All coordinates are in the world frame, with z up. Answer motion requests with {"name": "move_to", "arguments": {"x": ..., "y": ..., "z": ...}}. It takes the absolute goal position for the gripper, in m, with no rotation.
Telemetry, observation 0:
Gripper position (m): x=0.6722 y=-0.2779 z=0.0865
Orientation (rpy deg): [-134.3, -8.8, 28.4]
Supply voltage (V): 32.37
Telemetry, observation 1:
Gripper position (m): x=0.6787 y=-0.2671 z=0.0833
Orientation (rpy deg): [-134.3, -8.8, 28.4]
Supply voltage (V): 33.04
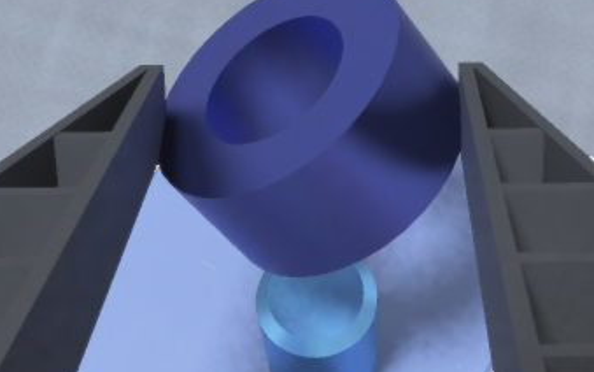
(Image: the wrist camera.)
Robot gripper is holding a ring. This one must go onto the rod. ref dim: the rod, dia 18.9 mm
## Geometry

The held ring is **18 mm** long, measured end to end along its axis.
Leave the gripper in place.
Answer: {"name": "move_to", "arguments": {"x": 0.6787, "y": -0.2671, "z": 0.0833}}
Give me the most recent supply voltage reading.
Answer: 33.04 V
